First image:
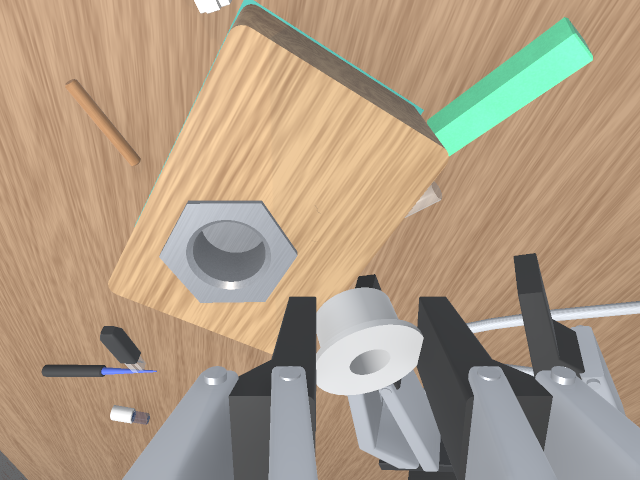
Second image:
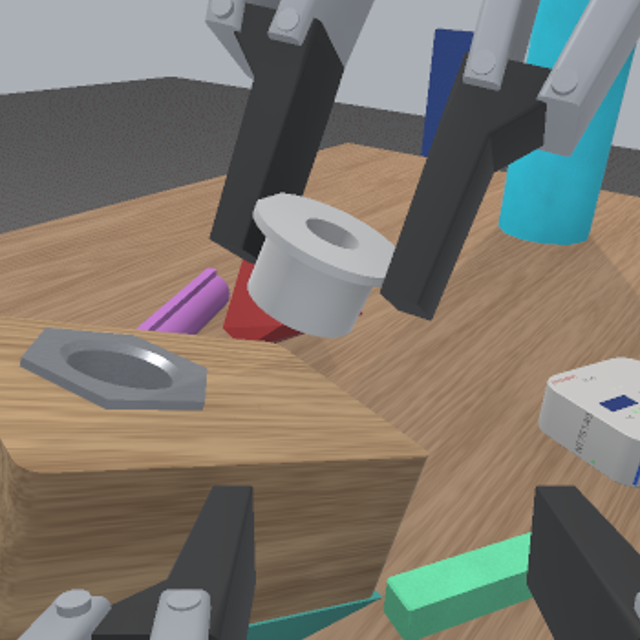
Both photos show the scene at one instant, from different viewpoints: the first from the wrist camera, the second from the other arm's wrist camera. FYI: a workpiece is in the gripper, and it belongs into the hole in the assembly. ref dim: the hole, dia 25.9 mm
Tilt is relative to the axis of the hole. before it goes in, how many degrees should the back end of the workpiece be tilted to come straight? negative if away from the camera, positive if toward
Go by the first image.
+10°
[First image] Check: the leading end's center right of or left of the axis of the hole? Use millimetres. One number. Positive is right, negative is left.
+41
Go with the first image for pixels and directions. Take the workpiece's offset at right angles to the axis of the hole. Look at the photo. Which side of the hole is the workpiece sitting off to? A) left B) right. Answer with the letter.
B
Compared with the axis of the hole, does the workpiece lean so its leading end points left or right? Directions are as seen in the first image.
Left
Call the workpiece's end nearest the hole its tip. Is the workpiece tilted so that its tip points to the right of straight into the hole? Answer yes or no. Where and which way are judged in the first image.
no
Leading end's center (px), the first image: (352, 315)
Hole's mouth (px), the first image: (228, 256)
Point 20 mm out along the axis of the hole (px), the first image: (222, 291)
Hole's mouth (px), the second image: (122, 363)
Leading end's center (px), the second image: (301, 304)
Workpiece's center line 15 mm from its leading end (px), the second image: (328, 244)
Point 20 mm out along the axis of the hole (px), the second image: (140, 286)
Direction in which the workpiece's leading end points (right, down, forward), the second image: [-0.39, 0.76, 0.51]
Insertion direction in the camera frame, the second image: [-0.30, 0.90, 0.32]
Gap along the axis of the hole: 31 mm
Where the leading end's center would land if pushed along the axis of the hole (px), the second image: (261, 430)
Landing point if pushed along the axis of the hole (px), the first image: (342, 257)
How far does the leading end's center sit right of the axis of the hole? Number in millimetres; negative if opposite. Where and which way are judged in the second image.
+36
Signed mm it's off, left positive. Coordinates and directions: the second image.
-36 mm
